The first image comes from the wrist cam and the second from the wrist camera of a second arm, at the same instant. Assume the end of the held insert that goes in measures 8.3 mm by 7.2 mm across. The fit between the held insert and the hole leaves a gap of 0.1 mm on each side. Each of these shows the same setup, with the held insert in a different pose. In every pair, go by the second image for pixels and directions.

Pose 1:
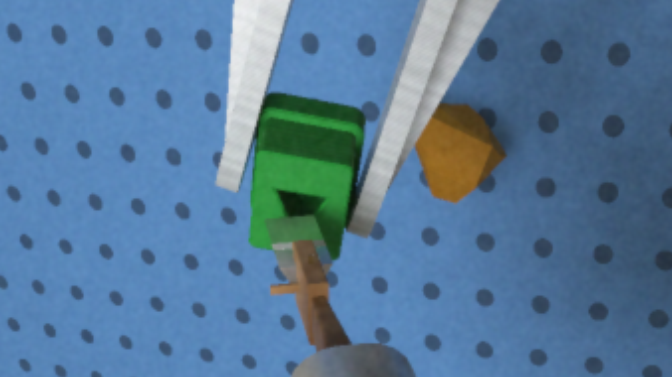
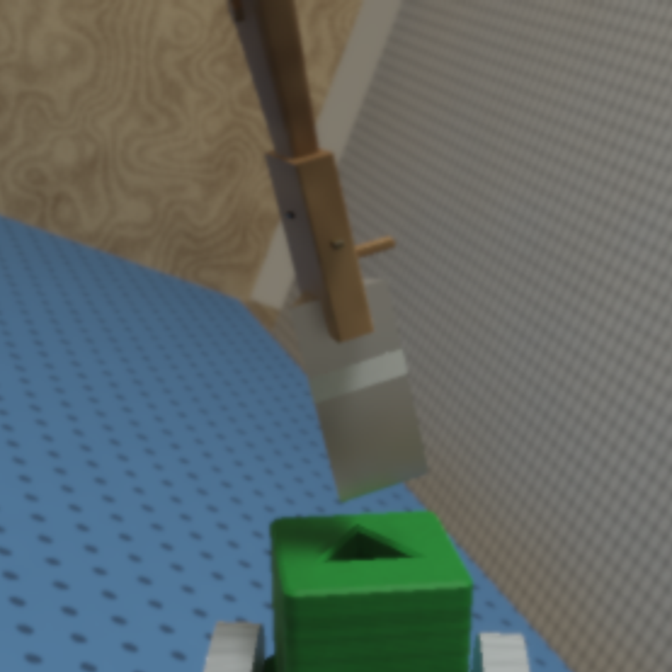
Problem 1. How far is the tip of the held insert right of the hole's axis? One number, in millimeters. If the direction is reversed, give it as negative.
+0.9
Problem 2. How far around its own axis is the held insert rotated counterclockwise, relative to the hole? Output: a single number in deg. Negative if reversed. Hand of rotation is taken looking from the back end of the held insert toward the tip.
+9
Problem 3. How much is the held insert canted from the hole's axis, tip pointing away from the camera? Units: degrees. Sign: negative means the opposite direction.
+4
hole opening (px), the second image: [366, 547]

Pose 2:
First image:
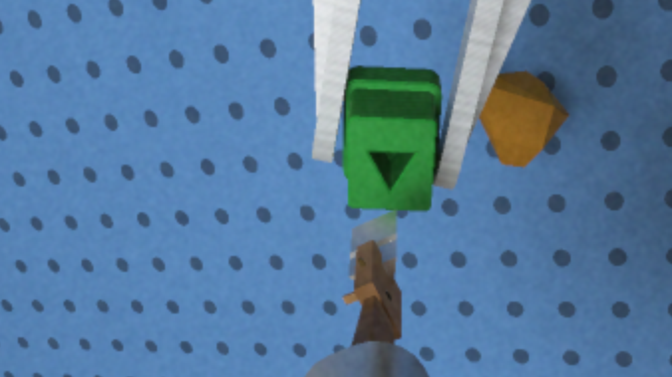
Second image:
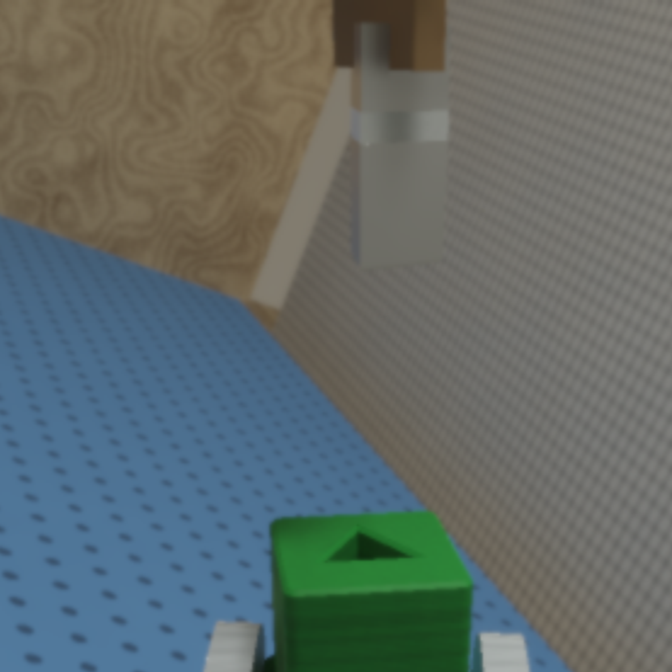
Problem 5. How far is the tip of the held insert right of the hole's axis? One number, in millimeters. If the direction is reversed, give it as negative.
+1.4
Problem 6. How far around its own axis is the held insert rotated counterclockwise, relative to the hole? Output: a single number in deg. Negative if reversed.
+27
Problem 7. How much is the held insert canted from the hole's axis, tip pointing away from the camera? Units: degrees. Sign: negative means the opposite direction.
0
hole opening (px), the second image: [366, 547]

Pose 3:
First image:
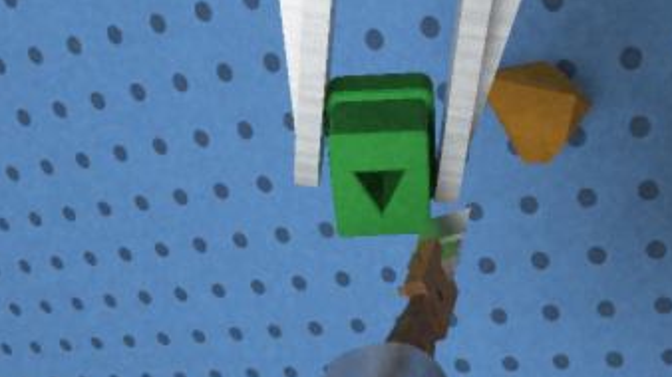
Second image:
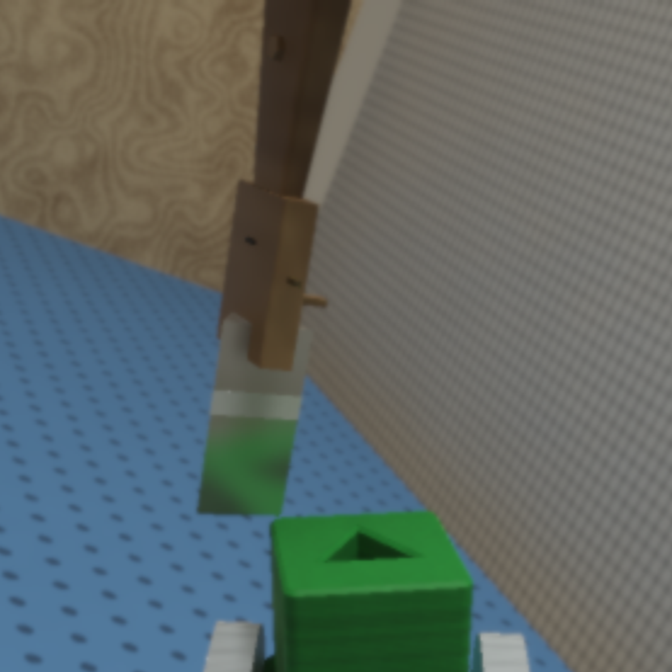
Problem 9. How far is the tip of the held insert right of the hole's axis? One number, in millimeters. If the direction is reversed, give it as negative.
-12.2
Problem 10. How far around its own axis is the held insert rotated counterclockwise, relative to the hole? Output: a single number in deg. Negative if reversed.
+19
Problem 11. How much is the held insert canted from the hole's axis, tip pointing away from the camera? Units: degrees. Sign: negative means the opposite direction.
-2
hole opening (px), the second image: [366, 547]

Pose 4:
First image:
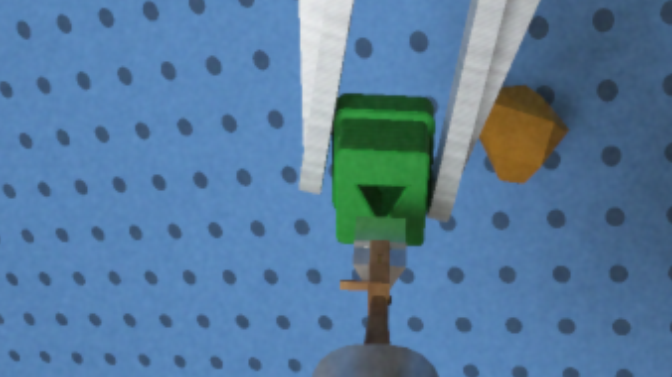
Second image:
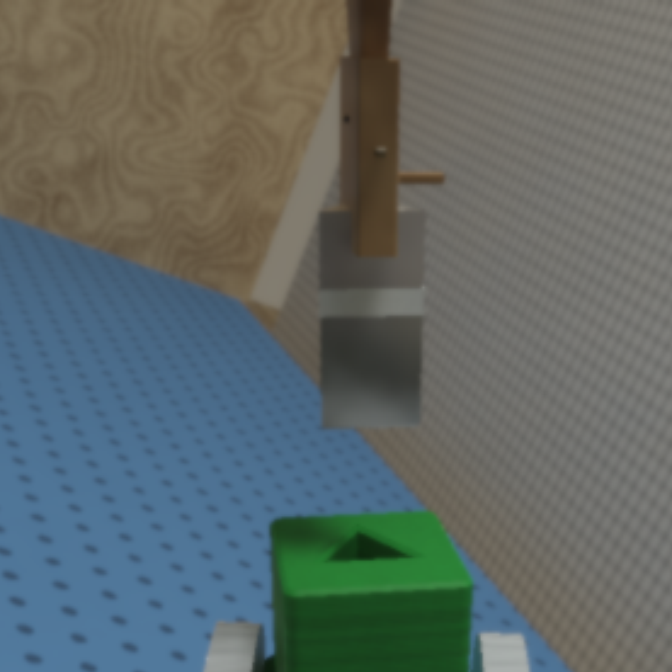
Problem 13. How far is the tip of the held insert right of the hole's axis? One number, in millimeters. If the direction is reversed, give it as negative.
0.0
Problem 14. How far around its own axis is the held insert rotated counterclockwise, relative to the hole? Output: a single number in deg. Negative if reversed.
0
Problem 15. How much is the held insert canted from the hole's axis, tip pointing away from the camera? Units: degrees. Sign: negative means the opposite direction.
0
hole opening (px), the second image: [366, 547]
